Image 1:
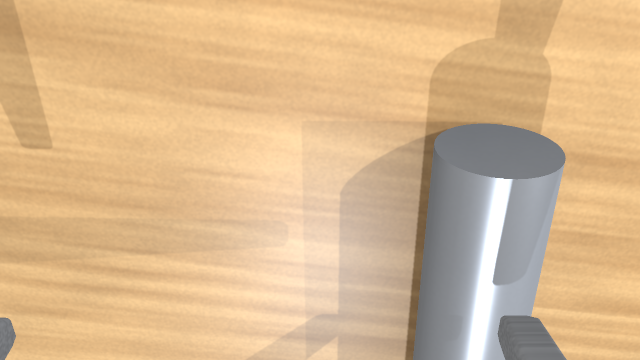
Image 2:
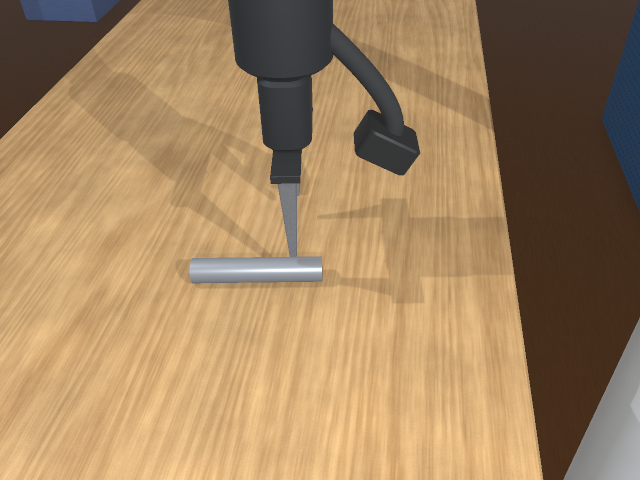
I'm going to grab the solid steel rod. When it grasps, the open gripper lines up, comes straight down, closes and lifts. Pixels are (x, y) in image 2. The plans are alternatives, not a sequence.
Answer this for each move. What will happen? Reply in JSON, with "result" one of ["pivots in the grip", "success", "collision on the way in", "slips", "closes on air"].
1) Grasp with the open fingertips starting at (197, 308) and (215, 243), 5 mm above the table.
{"result": "success"}
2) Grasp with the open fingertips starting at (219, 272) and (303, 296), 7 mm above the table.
{"result": "collision on the way in"}
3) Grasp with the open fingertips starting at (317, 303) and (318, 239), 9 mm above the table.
{"result": "success"}
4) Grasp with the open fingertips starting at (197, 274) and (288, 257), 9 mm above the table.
{"result": "collision on the way in"}
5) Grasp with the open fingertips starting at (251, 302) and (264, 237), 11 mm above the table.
{"result": "success"}
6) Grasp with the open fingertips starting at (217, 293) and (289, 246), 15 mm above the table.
{"result": "slips"}
